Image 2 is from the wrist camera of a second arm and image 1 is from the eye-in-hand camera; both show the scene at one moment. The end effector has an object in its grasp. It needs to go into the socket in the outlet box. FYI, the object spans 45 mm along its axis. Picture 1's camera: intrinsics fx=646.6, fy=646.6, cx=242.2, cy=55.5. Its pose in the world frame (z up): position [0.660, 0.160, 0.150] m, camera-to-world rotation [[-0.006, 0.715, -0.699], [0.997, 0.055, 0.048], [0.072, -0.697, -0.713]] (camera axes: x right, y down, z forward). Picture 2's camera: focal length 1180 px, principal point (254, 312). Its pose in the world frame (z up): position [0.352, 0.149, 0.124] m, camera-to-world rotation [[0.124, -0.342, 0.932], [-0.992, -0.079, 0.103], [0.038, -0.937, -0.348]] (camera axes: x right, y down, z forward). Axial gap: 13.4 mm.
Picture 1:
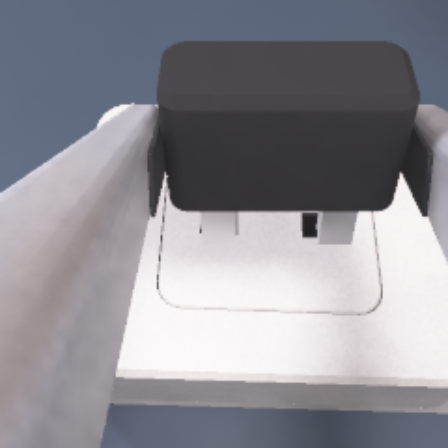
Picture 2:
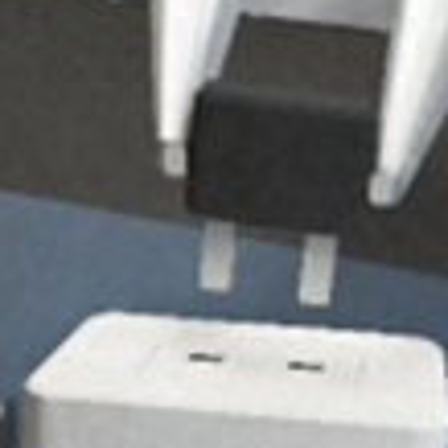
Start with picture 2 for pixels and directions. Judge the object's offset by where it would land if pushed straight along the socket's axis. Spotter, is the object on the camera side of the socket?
No

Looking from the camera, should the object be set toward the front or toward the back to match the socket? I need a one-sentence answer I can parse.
It should be set toward the front.

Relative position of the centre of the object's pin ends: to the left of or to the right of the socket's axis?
right

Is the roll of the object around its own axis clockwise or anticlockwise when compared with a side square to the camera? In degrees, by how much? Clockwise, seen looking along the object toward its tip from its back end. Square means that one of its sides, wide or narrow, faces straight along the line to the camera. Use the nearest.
4 degrees clockwise

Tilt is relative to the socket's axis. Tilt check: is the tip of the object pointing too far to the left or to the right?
left

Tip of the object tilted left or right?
Left

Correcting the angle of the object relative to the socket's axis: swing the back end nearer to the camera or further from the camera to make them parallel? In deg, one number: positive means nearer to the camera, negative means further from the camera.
-10

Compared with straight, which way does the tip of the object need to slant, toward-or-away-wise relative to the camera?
Toward the camera
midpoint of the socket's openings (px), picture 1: (269, 223)
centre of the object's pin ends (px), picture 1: (276, 236)
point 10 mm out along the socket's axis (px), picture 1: (274, 203)
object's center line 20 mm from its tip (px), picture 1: (280, 172)
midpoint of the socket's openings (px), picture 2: (255, 362)
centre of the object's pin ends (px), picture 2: (264, 293)
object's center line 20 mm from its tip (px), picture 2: (274, 208)
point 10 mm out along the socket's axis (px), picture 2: (258, 318)
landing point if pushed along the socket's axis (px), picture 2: (261, 351)
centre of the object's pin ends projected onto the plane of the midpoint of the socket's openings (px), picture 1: (269, 262)
